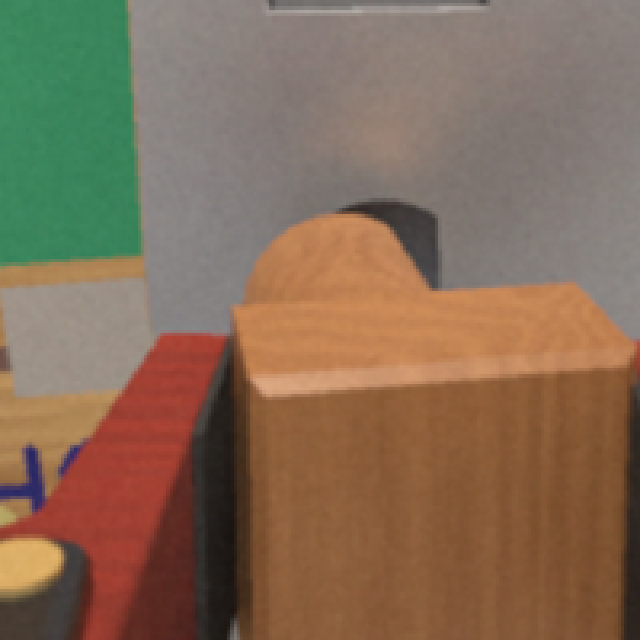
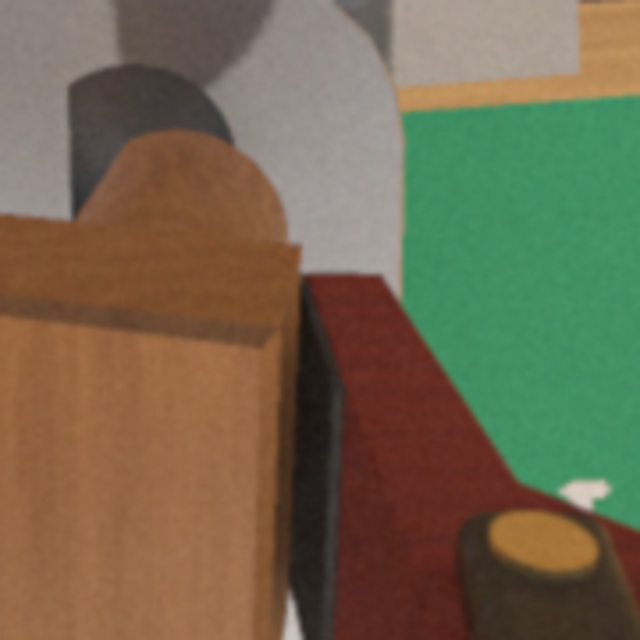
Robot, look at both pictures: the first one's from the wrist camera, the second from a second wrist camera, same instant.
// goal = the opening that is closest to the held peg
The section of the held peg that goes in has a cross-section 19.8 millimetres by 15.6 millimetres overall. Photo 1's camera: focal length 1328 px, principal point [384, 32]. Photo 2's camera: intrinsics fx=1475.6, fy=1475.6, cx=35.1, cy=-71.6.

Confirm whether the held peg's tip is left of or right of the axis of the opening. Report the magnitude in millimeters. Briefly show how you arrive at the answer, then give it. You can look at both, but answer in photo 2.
Tip at [183, 230], opening at [132, 165]
Gap along the axis ≈ 11.1 mm
Pushed straight in, it lands at [176, 190]
Its miss has a component of 41.1 px right
Scale that way ≈ 9.79 px/mm
Offset = 41.1 / 9.79 = 4.2 mm
So: right, 4.2 mm
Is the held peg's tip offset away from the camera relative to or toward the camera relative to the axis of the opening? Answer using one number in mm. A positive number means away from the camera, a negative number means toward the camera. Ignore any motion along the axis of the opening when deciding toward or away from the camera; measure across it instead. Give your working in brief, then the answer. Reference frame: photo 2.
Photo 2: tip at [183, 230], opening at [132, 165]
Photo 1: tip at [336, 304], opening at [383, 289]
Let g be the gap along the axis, d the offset away from photo 2's camera, and s the offset to the right in photo 2
s ≈ 4.2 mm
In photo 2 it looks 6.5 mm out along the axis: 0.33 g + 0.94 d - 0.04 s = 6.5
In photo 1 it looks 2.0 mm out along the axis: 0.36 g - 0.91 d + 0.21 s = 2.0
Solving: g = 11.1 mm, d = 3.2 mm
So: 3.2
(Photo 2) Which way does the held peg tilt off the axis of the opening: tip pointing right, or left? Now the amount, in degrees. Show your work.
Tip at [183, 230]
30 mm back along its center line: [115, 376]
If it were straight, that would be at [209, 380]
The difference has a component of 92.4 px left
At about 13.28 px/mm, that's 92.4 / 13.28 = 7.0 mm
Its rear end leans asin(7.0 / 30) = 13° that way, so its tip points right
So: right, 13 degrees
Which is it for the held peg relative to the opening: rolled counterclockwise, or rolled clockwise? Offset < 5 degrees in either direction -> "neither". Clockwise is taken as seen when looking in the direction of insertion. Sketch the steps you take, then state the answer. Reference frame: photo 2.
Across its tip, its midline runs from [103, 222] to [266, 239]
Matched to the opening, that would run from [103, 224] to [266, 237]
So it's rolled about 2° clockwise
So: neither
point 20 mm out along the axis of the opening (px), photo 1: [376, 362]
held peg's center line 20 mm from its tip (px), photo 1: [372, 382]
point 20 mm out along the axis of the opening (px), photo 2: [138, 239]
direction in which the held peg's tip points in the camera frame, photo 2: [0.27, -0.17, 0.95]
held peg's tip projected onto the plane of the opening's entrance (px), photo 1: [343, 267]
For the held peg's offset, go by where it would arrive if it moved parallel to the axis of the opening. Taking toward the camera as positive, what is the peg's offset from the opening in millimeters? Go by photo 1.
1.9 mm
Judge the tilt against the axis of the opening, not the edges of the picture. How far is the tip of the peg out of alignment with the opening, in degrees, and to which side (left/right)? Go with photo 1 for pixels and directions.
13 degrees, left
